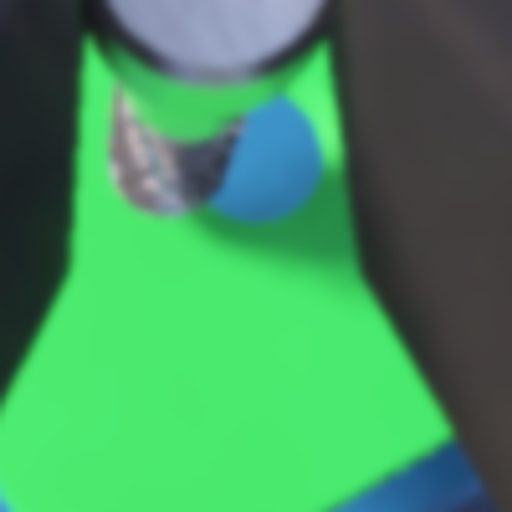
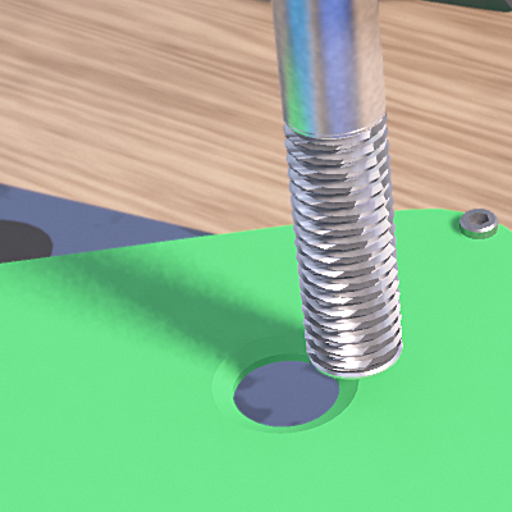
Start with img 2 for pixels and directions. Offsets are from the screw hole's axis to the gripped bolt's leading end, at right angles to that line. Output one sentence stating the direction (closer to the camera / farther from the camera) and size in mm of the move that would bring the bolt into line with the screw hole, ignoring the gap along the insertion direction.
Move it 1 mm farther from the camera.
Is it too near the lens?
Yes
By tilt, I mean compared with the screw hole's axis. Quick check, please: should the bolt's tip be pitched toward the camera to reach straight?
No
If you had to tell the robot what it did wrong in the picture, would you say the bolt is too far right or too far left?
I'd say it's too far right.
